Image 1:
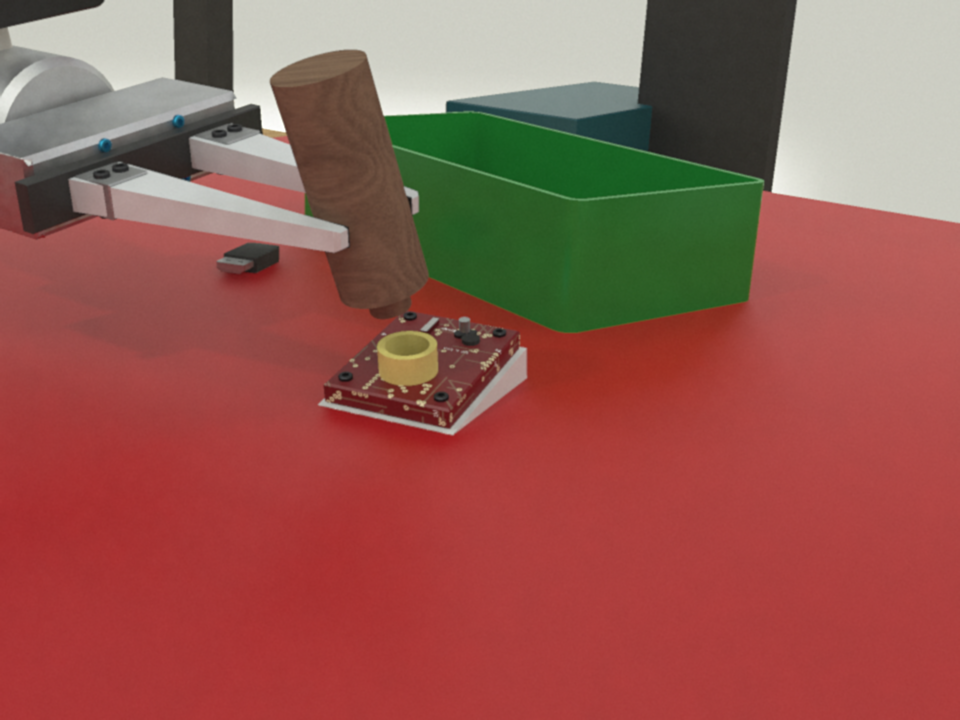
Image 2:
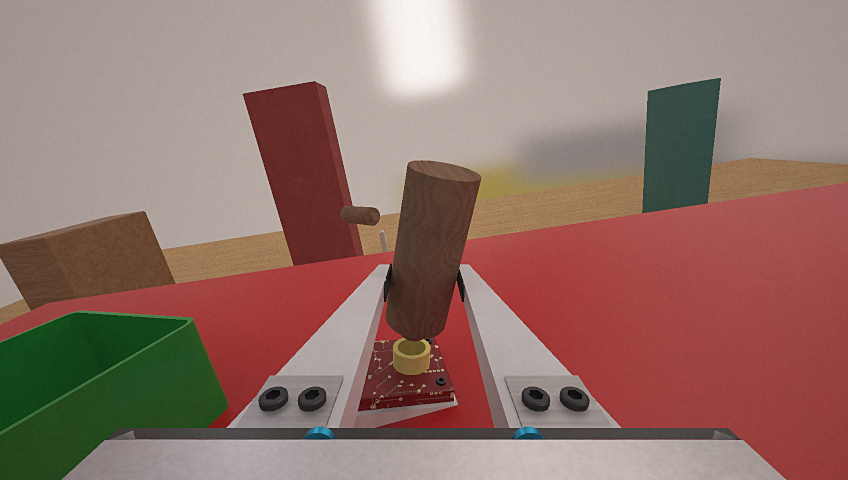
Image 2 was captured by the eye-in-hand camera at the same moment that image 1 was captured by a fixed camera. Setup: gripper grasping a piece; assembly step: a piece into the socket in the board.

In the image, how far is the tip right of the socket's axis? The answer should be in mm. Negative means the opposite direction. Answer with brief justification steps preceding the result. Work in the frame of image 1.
Tip at [391, 308], socket at [407, 345]
Gap along the axis ≈ 12.3 mm
Pushed straight in, it lands at [393, 341]
Its miss has a component of 13.3 px left
Scale that way ≈ 3.0 px/mm
Offset = 13.3 / 3.0 = 4.4 mm
=> -4.4

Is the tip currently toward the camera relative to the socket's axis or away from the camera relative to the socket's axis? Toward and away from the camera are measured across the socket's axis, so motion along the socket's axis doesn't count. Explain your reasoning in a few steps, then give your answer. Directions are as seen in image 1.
Image 1: tip at [391, 308], socket at [407, 345]
Image 2: tip at [412, 331], socket at [411, 346]
Let g be the gap along the axis, d the offset away from image 1's camera, and s the offset to the right in image 1
s ≈ -4.4 mm
In image 1 it looks 12.3 mm out along the axis: 0.88 g + 0.47 d = 12.3
In image 2 it looks 7.3 mm out along the axis: 0.83 g - 0.34 d + 0.44 s = 7.3
Solving: g = 12.4 mm, d = 3.0 mm
=> away

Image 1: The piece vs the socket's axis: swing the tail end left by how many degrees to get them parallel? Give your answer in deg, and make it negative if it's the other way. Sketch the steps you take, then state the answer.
Tip at [391, 308]
50 mm back along its center line: [349, 169]
If it were straight, that would be at [381, 164]
The difference has a component of 33.0 px left
At about 3.23 px/mm, that's 33.0 / 3.23 = 10.2 mm
Its tail end leans asin(10.2 / 50) = 12° that way, so its tip points right
=> -12
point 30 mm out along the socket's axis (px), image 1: [402, 262]
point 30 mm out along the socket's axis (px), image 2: [413, 295]
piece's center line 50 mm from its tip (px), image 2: [430, 243]
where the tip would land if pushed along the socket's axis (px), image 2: [412, 353]
